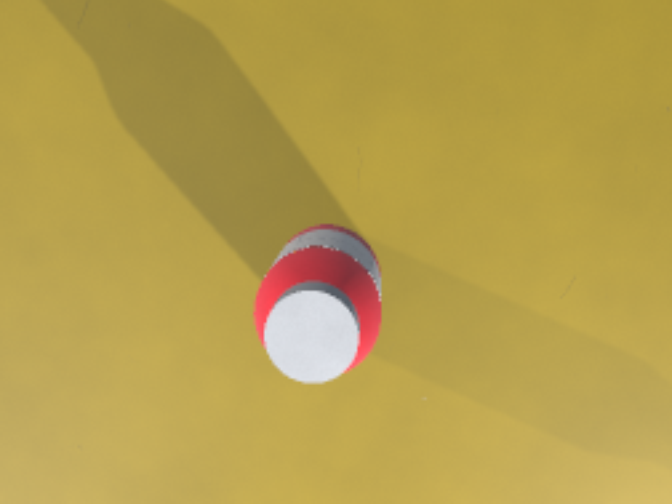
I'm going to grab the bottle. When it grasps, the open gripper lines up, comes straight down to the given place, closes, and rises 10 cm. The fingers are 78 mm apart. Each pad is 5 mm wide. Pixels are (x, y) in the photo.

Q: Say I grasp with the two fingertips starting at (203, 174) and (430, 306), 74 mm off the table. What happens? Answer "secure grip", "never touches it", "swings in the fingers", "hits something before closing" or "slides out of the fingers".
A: never touches it
